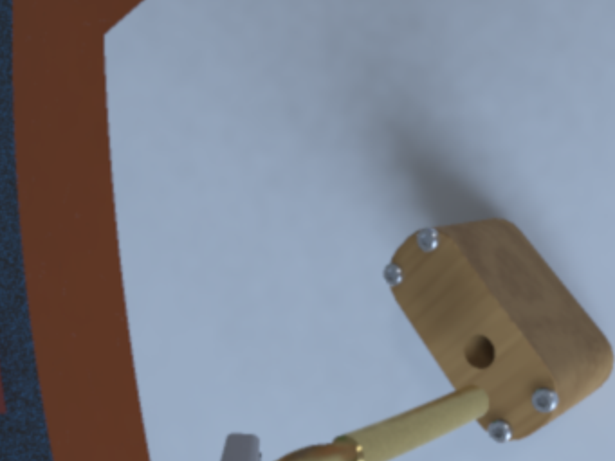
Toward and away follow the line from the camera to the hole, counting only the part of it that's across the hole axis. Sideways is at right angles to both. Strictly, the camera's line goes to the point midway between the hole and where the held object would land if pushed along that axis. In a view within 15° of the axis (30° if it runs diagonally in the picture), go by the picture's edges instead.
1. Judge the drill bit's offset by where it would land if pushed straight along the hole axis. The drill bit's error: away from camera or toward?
Toward the camera.
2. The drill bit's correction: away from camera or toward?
Away from the camera.
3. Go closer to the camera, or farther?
Farther.
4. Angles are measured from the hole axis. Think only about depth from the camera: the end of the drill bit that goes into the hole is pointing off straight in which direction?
Away from the camera
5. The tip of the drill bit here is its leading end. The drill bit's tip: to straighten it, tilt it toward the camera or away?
Toward, by 2°.
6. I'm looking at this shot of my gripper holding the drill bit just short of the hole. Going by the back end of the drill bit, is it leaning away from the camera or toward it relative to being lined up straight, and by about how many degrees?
Toward the camera, 2°
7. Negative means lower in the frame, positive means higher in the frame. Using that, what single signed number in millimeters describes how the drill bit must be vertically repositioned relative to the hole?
+11.3 mm
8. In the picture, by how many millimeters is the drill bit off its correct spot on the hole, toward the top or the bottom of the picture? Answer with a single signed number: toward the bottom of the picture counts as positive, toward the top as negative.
+11.3 mm
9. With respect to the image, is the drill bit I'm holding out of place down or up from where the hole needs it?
down
